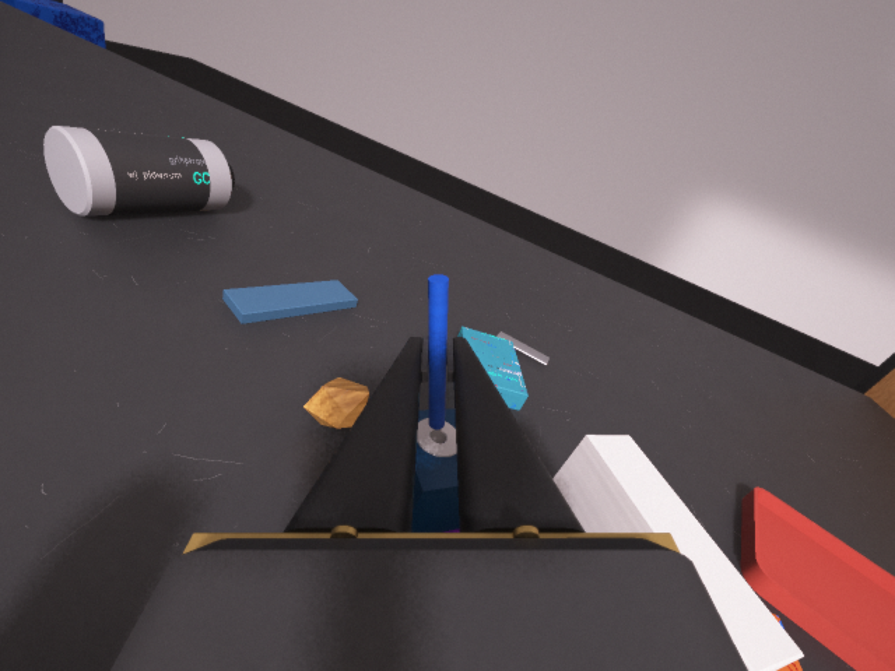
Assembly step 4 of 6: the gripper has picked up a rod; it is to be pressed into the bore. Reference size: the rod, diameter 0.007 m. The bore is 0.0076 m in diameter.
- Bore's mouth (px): [438, 435]
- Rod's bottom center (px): [436, 423]
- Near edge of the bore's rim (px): [435, 441]
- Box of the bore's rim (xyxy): [430, 429, 446, 442]
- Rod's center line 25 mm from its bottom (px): [437, 379]
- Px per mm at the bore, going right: 2.3
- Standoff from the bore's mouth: 3 mm
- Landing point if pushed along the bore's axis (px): [434, 428]
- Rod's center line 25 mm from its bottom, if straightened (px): [457, 381]
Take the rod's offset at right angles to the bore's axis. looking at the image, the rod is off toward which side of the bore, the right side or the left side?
the left side
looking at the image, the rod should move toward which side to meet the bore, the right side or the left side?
the right side
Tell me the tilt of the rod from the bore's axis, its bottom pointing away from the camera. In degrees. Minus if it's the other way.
7.3
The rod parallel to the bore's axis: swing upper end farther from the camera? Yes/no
Yes
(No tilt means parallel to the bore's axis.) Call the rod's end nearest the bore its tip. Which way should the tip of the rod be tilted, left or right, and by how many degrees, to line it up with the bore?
Left, 17.4 degrees
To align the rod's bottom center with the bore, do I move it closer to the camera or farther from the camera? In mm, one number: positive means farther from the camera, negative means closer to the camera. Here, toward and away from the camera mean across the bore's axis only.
-3
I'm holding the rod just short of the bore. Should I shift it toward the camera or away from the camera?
I should shift it toward the camera.
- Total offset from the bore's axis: 4 mm
